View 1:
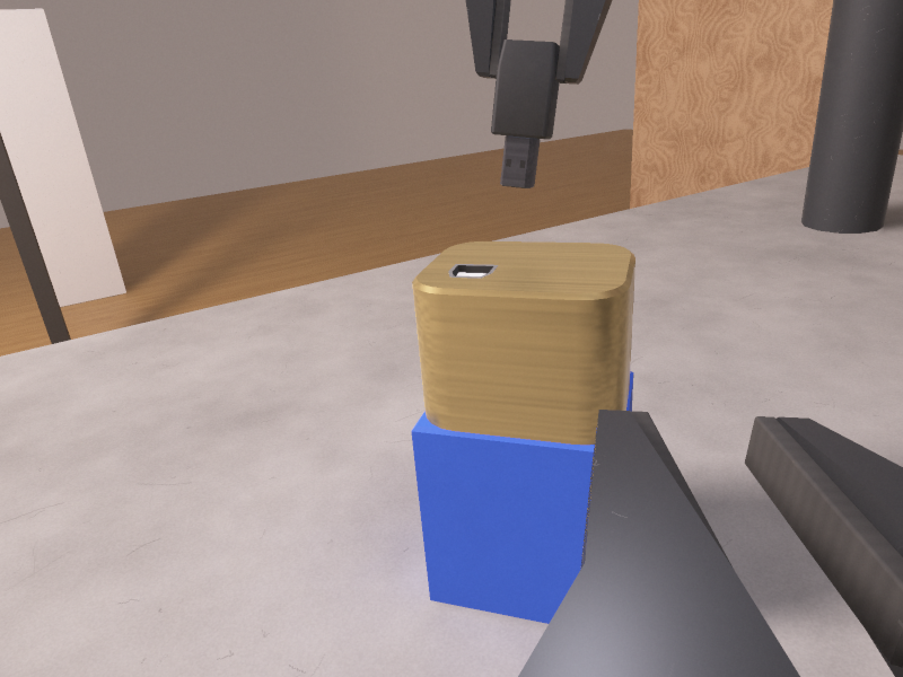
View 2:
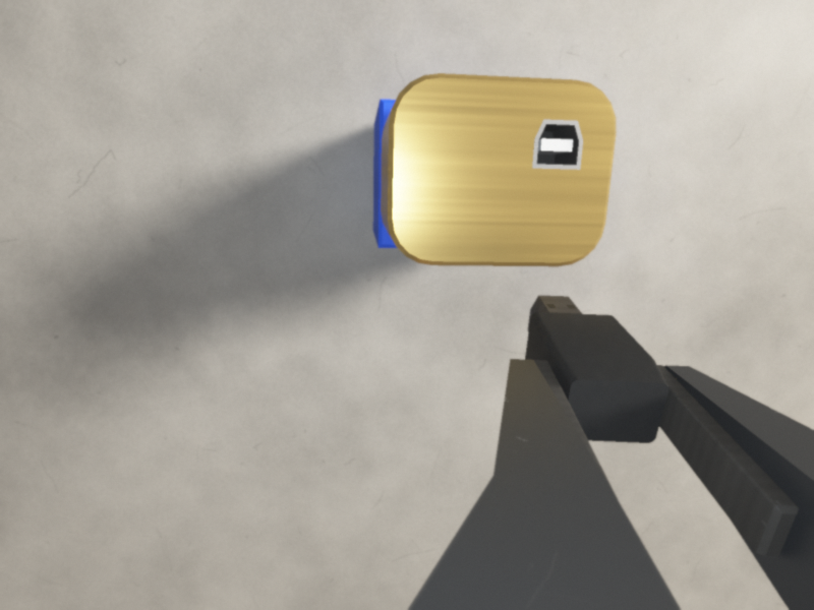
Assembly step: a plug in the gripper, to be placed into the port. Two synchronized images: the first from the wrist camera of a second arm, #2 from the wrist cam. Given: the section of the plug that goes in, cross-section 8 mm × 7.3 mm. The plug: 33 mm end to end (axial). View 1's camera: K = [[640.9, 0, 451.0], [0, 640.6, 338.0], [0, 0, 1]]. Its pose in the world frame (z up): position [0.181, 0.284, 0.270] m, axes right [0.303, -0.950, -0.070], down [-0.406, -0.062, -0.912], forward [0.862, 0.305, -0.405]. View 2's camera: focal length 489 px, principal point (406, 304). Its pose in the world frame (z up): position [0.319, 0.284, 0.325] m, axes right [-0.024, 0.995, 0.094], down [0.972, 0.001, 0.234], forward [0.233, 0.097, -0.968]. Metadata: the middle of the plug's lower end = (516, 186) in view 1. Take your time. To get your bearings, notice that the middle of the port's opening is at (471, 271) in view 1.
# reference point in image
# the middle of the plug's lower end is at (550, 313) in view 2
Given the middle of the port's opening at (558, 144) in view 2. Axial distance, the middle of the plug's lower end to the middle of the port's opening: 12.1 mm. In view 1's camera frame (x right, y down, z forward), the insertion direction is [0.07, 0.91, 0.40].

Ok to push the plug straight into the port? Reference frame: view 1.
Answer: No. Swing the plug's rear end 9° left and 6° closer to the camera, pivoting on its tip. Move the plug 11 mm left and 30 mm closer to the camera. Then guide it straight in.
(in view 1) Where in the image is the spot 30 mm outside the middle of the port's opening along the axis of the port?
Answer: (462, 128)
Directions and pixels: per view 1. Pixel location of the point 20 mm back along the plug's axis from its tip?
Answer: (525, 102)
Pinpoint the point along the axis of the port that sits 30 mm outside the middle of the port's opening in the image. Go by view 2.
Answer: (642, 127)
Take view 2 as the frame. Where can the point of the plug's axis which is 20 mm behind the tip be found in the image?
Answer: (582, 363)
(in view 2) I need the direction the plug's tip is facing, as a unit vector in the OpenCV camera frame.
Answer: [0.03, -0.37, 0.93]
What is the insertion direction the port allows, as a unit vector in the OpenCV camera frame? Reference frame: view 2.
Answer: [-0.09, -0.23, 0.97]
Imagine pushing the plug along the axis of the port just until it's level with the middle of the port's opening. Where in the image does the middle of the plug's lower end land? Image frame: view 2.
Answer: (529, 299)
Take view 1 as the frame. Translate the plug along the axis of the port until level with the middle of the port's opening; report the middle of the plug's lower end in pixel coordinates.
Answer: (517, 233)
